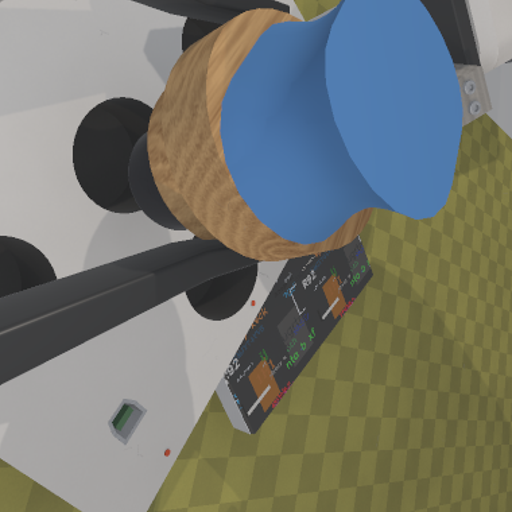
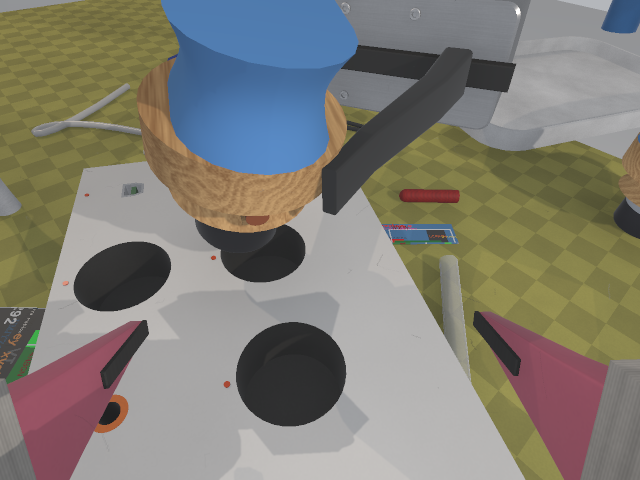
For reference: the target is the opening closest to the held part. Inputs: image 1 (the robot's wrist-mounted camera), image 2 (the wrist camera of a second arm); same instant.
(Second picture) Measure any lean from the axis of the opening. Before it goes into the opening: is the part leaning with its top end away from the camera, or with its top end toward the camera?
toward
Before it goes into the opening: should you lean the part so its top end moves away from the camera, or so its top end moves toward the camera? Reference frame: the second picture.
away
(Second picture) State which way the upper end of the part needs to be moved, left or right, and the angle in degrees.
Left, 10 degrees
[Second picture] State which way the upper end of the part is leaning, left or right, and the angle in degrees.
Right, 10 degrees
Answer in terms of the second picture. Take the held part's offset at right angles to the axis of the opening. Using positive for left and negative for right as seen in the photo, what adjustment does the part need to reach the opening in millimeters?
-8.9 mm
